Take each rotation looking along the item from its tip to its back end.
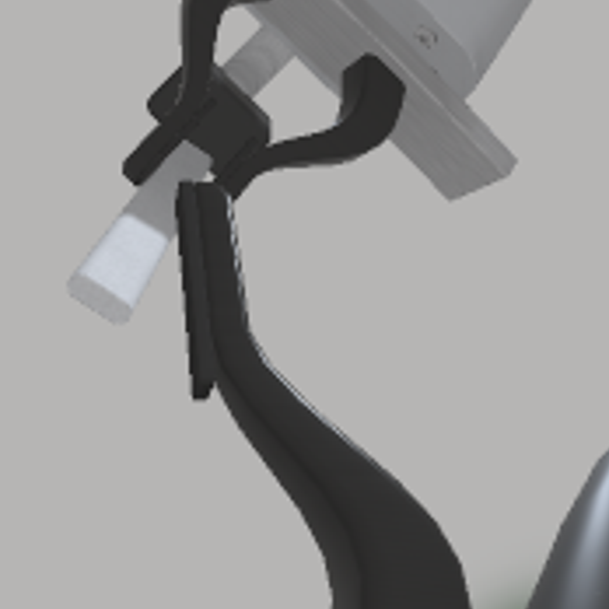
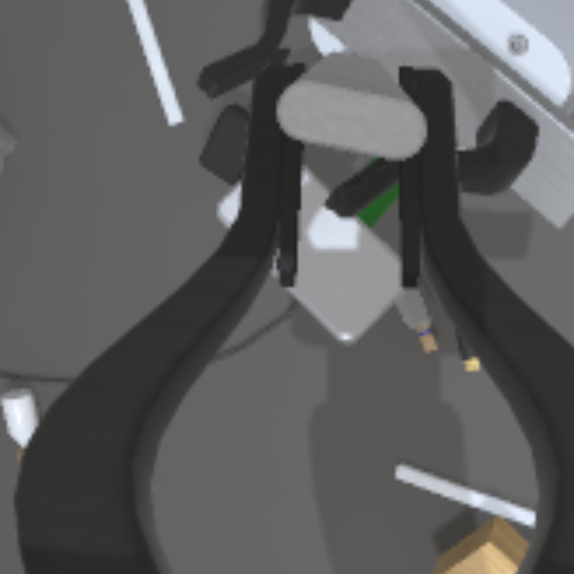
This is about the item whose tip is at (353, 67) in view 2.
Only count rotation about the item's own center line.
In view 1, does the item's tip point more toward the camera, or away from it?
Toward
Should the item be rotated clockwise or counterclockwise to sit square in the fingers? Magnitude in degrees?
Clockwise, 10°
